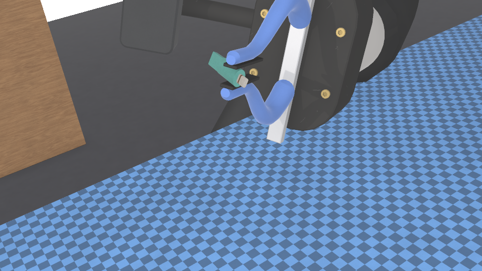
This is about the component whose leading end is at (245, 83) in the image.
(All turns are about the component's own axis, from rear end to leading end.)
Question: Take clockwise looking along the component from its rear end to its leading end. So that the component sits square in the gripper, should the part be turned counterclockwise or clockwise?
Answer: clockwise
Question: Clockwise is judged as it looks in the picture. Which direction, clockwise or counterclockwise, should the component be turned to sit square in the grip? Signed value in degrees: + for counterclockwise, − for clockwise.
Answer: 14
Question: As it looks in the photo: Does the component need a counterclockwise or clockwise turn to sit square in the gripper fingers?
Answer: counterclockwise
